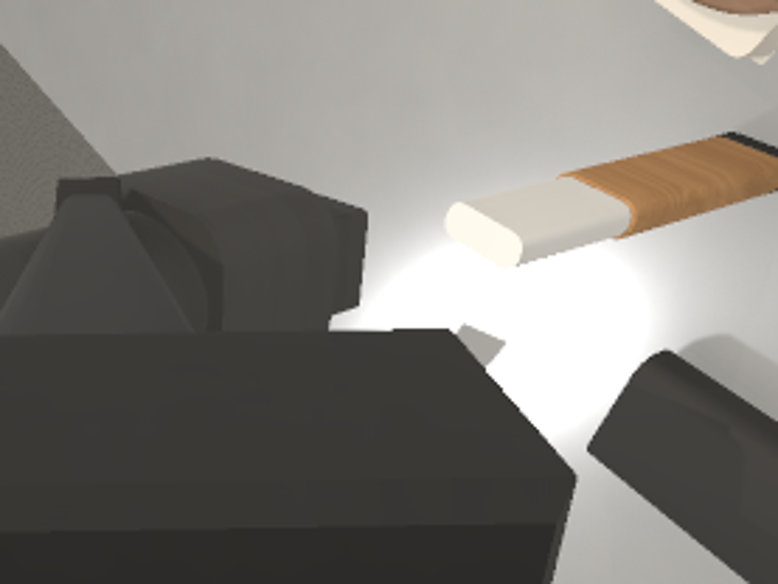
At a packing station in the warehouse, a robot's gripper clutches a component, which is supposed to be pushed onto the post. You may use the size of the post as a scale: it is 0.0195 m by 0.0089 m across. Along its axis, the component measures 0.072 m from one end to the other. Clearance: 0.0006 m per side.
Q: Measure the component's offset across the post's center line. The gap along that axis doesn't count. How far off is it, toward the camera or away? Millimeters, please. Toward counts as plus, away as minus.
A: +8.4 mm
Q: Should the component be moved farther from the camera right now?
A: Yes
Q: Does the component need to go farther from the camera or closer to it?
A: Farther from the camera, by 8.4 mm.
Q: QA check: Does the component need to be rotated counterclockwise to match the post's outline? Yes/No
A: No
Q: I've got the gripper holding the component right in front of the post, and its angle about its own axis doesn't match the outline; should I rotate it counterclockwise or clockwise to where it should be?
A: Rotate it 12° clockwise.
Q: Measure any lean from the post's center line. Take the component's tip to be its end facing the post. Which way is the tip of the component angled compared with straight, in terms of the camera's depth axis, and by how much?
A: Away from the camera, 4°
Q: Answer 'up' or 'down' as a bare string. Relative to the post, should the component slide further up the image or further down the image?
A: down
